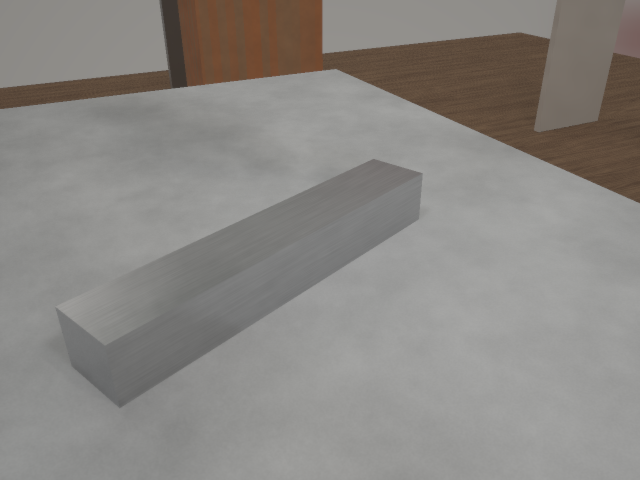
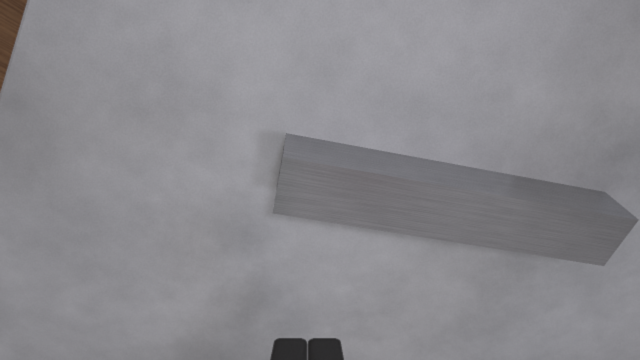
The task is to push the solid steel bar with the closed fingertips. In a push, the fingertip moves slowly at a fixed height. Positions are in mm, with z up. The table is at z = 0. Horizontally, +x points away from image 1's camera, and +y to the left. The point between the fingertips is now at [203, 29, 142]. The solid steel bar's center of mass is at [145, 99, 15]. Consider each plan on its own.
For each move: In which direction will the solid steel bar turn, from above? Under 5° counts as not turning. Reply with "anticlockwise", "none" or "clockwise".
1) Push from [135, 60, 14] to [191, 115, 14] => anticlockwise
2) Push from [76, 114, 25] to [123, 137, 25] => clockwise
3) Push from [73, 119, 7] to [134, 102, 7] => clockwise
